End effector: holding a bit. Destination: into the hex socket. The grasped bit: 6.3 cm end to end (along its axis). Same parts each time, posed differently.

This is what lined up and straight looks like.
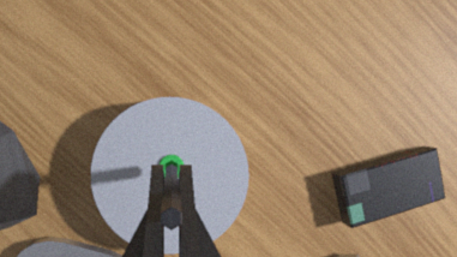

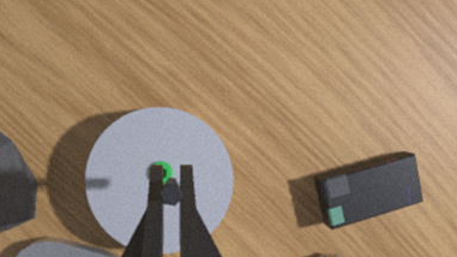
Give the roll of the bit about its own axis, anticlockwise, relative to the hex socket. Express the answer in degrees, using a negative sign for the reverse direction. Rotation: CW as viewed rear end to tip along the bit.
+21
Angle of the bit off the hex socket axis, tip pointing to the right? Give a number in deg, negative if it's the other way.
0
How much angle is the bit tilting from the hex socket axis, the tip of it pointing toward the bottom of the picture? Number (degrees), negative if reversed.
+7
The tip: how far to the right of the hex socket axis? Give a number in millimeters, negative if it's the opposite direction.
+3.2
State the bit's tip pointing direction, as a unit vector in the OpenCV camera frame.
[0.00, -0.02, 1.00]

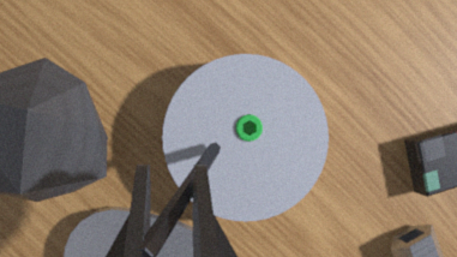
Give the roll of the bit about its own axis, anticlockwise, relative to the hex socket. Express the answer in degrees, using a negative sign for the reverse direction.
-16
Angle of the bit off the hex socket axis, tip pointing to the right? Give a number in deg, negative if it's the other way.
+12
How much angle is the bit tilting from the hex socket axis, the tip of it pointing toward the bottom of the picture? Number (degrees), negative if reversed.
-11
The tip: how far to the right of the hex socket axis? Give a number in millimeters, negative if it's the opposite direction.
-9.0
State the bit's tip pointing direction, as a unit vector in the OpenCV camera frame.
[0.24, -0.31, 0.92]

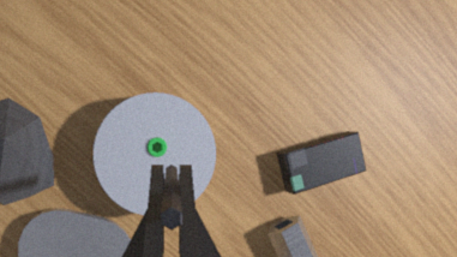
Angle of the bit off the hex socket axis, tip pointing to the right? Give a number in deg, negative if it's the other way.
+9
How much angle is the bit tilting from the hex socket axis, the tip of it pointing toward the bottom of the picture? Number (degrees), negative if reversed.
-1
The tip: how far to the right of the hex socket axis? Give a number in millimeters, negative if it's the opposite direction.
-2.9
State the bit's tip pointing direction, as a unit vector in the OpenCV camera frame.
[0.00, -0.12, 0.99]

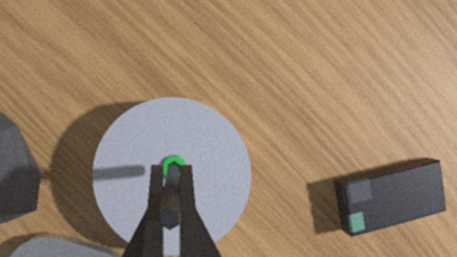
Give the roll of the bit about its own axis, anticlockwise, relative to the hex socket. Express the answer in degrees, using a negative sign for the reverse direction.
+2
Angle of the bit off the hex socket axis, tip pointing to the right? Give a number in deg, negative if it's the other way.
+1
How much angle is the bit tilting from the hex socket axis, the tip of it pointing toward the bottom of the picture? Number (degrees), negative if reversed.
0
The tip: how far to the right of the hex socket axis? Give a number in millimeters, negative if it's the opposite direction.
-0.3
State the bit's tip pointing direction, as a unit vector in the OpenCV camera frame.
[0.01, -0.12, 0.99]

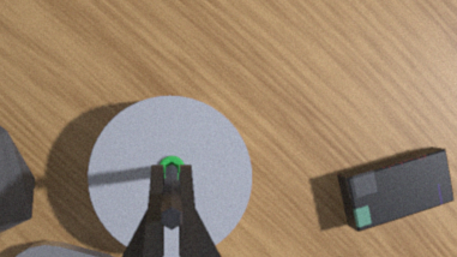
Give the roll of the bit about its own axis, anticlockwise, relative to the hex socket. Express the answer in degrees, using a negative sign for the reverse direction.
0
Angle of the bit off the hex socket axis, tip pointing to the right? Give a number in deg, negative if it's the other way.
0
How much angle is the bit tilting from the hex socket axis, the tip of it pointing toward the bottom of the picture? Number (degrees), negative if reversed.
0
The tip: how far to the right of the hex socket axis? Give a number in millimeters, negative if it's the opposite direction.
-0.1
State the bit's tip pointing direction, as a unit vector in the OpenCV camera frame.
[0.00, -0.12, 0.99]

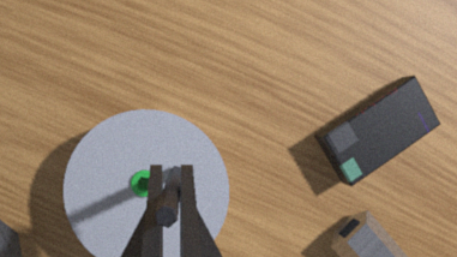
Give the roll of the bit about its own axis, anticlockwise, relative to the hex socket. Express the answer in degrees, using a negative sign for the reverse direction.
-6
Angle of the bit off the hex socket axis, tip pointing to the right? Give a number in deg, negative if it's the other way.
+1
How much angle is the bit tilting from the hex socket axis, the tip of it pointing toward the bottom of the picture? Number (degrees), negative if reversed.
0
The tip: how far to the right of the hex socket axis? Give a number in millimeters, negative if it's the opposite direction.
+8.3
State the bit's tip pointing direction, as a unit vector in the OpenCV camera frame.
[0.03, -0.12, 0.99]

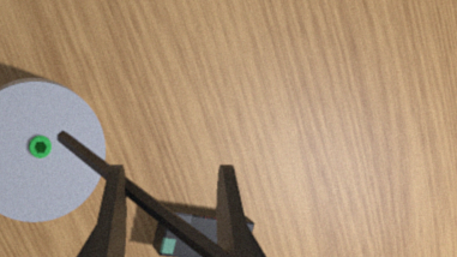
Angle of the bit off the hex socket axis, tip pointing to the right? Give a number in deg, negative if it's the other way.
-19
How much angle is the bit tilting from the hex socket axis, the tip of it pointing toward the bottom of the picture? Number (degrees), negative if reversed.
-10
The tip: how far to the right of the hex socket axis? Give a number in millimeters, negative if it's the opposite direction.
+4.4
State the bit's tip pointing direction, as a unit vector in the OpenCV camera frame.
[-0.58, -0.39, 0.72]
